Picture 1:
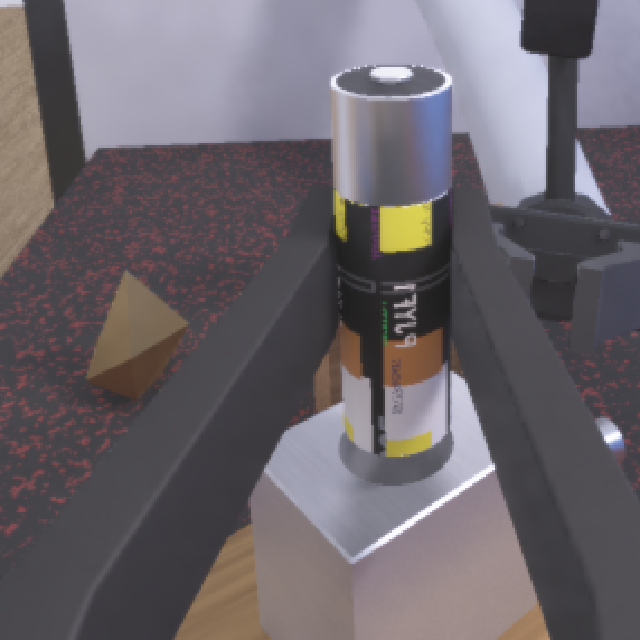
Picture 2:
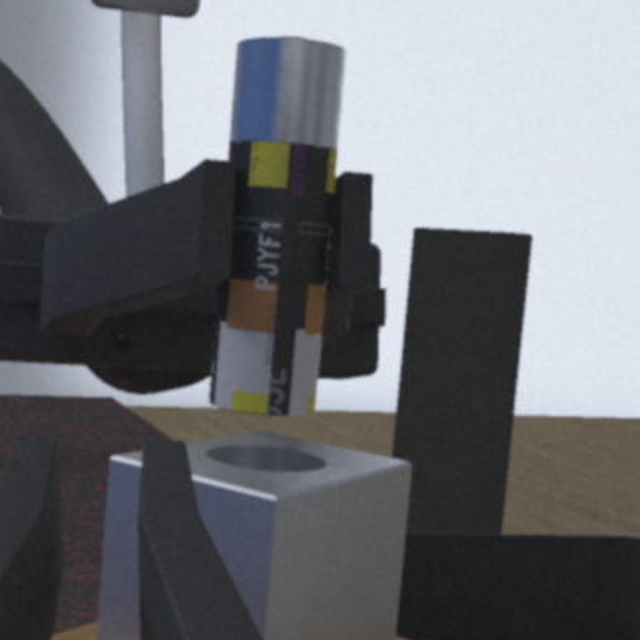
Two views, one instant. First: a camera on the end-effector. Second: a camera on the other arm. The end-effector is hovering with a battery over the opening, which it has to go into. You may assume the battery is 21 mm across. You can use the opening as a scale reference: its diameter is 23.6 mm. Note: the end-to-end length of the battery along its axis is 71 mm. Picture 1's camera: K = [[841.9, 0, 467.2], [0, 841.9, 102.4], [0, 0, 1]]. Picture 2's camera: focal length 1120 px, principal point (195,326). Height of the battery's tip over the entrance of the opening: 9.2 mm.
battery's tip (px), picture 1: (397,420)
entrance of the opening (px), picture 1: (396,443)
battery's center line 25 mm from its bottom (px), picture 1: (395,309)
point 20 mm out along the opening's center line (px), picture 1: (394,359)
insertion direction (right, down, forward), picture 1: [-0.01, 0.95, 0.31]
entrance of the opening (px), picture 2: (266,458)
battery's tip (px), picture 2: (261,407)
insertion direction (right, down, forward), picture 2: [-0.08, 0.99, 0.09]
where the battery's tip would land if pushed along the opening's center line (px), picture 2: (257,452)
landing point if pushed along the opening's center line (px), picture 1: (398,458)
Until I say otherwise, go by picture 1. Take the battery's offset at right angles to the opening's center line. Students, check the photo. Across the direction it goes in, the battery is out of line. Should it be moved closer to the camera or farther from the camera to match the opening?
Farther
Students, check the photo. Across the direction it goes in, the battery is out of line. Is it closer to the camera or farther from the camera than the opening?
Closer
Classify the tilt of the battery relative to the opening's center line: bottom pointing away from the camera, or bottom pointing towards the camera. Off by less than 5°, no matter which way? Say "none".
none
